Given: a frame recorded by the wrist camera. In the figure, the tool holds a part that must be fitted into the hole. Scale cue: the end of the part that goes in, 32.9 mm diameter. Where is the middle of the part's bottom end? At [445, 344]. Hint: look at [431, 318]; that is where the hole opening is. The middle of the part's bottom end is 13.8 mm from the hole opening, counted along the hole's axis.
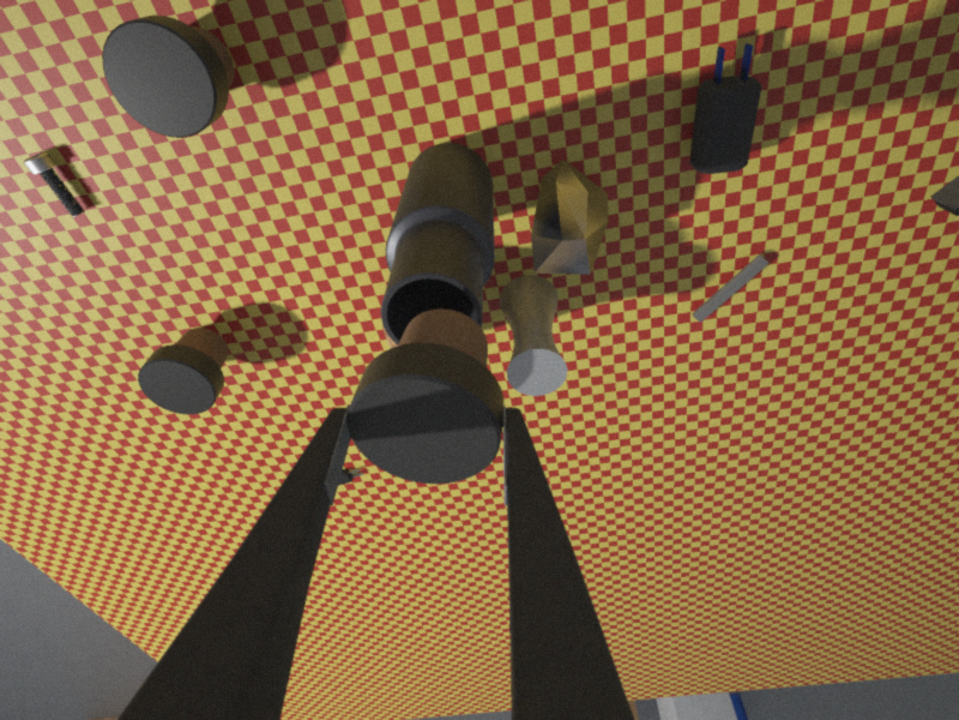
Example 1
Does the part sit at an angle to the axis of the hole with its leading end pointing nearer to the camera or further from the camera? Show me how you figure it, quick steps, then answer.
If it were straight, the part would be seen about 37° from end-on
It's seen about 38° from end-on
Its rear end leans 38 - 37 = 1° further from the camera, so its leading end points nearer to the camera
Answer: nearer

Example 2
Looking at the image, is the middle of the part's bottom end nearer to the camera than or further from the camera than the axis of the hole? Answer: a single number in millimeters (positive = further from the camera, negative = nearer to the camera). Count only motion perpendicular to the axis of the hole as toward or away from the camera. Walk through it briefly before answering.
Leading end at [445, 344], hole at [431, 318]
Gap along the axis ≈ 13.8 mm
Pushed straight in, it lands at [448, 323]
Its miss has a component of 2.6 px further from the camera
Scale that way ≈ 2.2 px/mm
Offset = 2.6 / 2.2 = 1.2 mm
Answer: 1.2

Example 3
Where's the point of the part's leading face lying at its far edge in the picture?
[441, 376]

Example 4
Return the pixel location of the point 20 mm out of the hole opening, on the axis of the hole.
[427, 350]

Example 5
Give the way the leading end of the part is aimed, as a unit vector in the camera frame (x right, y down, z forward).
[0.08, -0.63, 0.77]

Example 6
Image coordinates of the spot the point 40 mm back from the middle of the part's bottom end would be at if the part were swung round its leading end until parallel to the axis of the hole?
[438, 423]

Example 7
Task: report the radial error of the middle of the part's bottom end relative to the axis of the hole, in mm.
6.4 mm
